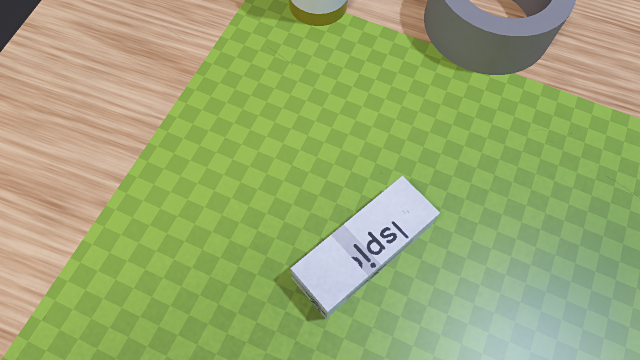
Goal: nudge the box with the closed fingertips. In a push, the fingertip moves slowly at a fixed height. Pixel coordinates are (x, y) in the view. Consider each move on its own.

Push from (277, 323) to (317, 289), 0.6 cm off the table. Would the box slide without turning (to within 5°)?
Yes

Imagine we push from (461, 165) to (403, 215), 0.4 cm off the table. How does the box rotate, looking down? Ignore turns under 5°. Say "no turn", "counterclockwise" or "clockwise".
no turn

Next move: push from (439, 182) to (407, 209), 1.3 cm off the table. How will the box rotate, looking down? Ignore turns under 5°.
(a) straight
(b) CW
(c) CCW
a

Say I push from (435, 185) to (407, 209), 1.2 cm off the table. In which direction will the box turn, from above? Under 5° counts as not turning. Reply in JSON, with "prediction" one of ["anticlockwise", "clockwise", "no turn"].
{"prediction": "no turn"}

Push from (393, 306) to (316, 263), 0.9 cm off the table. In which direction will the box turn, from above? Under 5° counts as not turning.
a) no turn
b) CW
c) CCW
b

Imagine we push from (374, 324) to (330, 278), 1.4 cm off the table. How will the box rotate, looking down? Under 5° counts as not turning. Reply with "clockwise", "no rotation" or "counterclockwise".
clockwise

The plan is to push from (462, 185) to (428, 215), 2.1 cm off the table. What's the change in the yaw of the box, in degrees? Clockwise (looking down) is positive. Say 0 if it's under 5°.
0

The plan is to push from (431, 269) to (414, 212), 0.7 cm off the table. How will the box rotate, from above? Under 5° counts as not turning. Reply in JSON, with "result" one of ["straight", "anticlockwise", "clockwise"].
{"result": "anticlockwise"}

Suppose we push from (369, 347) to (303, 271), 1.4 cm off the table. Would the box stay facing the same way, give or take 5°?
No

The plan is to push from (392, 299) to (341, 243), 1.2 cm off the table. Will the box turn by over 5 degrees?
Yes.

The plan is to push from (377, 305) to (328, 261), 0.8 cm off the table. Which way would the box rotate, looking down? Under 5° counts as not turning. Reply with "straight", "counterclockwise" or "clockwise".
clockwise

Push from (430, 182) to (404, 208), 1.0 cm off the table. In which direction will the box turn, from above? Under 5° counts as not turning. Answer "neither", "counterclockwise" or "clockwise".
neither

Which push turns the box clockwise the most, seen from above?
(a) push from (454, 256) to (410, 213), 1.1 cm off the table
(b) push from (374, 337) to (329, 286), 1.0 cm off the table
(b)
